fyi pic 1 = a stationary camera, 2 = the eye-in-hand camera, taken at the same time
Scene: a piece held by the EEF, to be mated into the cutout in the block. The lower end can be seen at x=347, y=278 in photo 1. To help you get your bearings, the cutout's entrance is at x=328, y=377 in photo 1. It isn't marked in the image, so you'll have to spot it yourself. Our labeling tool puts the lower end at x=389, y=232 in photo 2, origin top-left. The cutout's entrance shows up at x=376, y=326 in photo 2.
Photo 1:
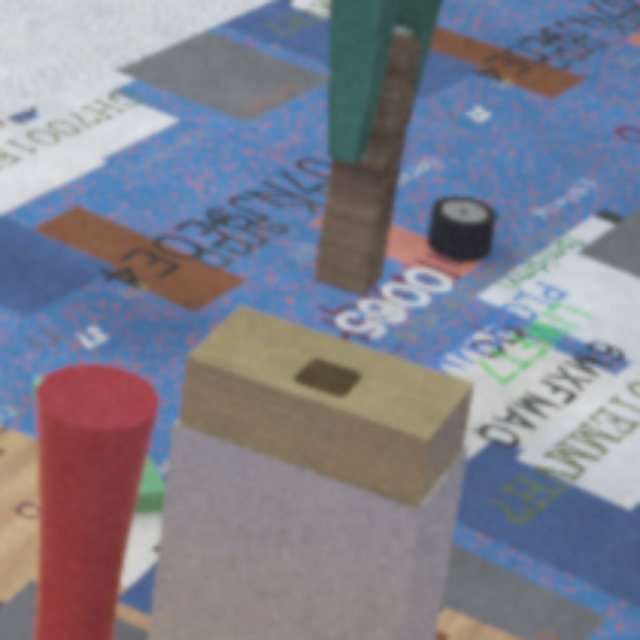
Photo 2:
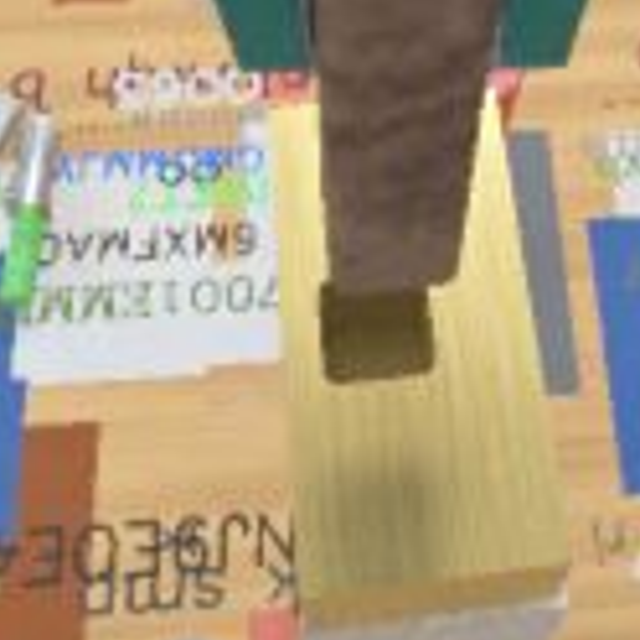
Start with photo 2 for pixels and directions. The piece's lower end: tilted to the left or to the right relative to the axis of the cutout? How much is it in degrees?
Left, 2.1°

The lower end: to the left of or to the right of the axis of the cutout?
Right

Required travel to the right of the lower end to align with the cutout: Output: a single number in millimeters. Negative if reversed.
-2.2

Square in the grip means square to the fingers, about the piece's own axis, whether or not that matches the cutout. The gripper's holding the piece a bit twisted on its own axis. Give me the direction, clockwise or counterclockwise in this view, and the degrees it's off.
Counterclockwise, 6.1°

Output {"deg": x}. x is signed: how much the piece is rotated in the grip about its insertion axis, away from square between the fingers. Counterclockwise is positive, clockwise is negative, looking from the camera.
{"deg": 6.1}

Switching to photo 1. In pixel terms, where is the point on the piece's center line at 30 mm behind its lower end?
x=364, y=174

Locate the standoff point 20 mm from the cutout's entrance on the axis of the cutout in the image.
x=337, y=311

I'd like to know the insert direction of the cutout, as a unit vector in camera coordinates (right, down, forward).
[-0.10, 0.91, 0.40]

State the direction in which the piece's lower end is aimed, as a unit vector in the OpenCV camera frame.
[-0.11, 0.92, 0.37]

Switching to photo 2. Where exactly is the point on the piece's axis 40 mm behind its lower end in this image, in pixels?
x=399, y=37

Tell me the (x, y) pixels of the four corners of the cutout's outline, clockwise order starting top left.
x=315, y=280, x=425, y=267, x=439, y=373, x=324, y=387

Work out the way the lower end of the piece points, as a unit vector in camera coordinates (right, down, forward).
[-0.08, 0.55, 0.83]

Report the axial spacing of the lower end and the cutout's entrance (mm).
29.0 mm

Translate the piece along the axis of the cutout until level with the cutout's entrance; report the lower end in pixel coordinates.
x=392, y=328

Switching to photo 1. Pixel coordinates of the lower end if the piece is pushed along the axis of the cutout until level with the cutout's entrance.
x=333, y=374

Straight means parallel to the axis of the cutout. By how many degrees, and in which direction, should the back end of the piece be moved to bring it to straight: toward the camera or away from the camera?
2.0°, toward the camera

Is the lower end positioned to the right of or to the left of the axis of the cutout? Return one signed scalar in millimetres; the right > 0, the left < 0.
1.3

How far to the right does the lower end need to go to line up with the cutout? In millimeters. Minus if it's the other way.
-1.3
